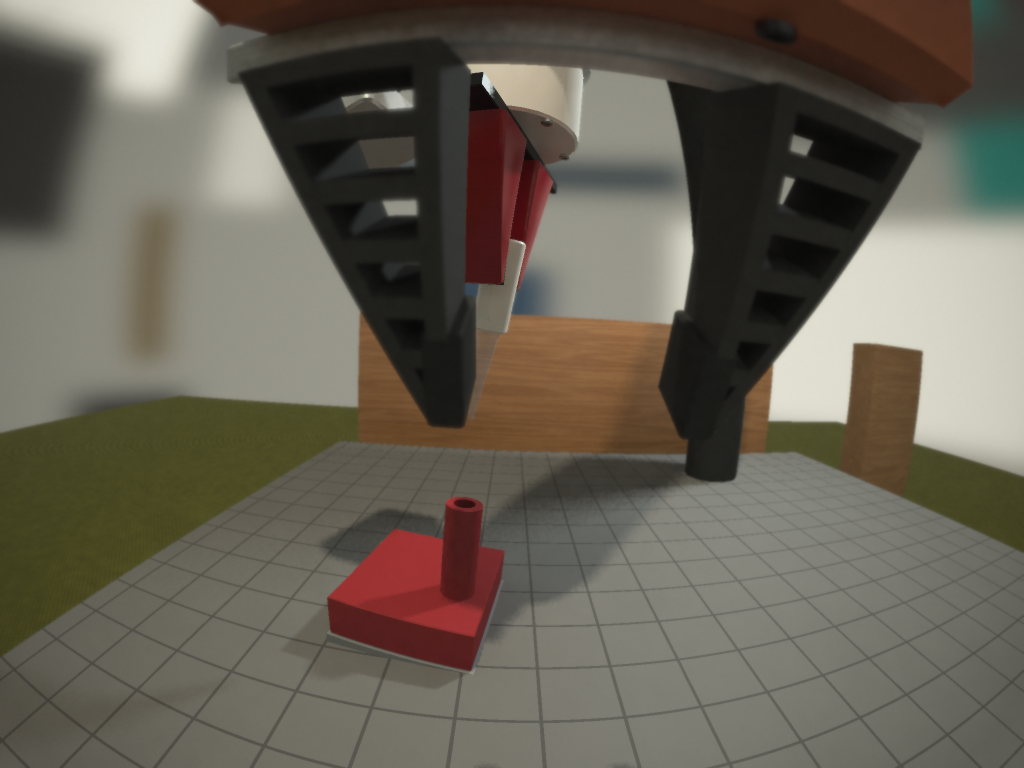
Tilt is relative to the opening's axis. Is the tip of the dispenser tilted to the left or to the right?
The tip is tilted to the left.
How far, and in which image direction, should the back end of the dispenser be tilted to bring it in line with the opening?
5.2° to the left
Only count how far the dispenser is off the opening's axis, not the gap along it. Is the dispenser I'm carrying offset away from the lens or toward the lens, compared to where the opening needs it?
It's offset away from the lens.
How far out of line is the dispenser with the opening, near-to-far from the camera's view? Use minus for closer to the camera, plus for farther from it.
+3 mm
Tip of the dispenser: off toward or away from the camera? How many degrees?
Away, 9.4°
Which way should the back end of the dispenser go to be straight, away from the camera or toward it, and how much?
Away from the camera, 9.4 degrees.
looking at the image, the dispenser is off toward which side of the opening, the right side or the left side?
the left side
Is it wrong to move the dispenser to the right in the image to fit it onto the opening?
No
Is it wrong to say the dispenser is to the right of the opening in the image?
Yes
